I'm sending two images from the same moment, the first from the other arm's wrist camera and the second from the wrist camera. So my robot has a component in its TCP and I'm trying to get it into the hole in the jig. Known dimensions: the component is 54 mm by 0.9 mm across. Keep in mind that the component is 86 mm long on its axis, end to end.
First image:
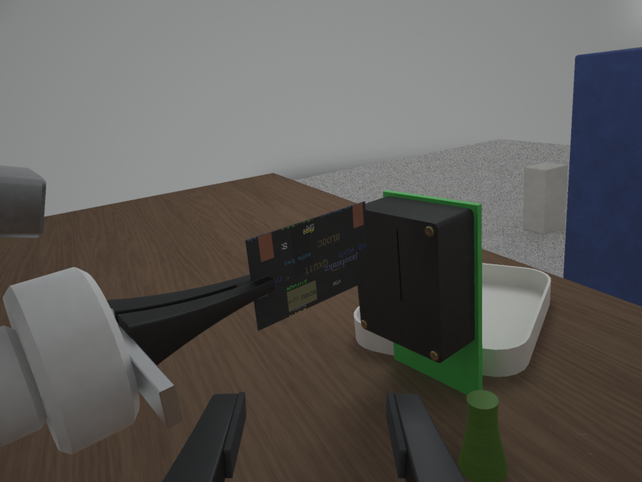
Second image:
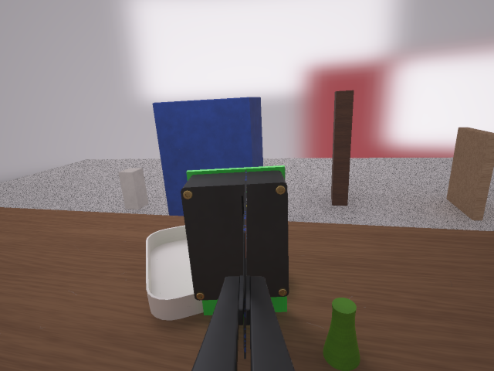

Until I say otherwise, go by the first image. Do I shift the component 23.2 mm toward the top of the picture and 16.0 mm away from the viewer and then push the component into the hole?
No. That move goes the wrong way. Roll the component 3° anticlockwise, as seen from its rear end. Shift the component 23.2 mm toward the bottom of the picture and 16.0 mm away from the viewer. Then push it straight in.
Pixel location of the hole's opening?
(399, 265)
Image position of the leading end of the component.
(366, 241)
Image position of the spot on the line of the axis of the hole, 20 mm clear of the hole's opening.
(379, 275)
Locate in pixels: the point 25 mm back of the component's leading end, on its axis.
(337, 253)
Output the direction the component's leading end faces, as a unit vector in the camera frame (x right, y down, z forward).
[0.77, -0.28, 0.57]
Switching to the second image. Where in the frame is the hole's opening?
(244, 228)
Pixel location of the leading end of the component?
(246, 210)
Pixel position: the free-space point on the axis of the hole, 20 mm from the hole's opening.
(243, 240)
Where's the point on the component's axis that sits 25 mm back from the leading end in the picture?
(245, 227)
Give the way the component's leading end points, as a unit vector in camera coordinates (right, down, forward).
[0.00, -0.30, 0.95]
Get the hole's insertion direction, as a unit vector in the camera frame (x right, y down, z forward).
[0.00, -0.30, 0.95]
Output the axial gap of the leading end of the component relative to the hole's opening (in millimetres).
32.0
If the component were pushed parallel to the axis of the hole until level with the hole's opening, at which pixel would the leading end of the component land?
(246, 194)
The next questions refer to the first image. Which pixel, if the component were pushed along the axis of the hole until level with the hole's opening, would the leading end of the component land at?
(400, 228)
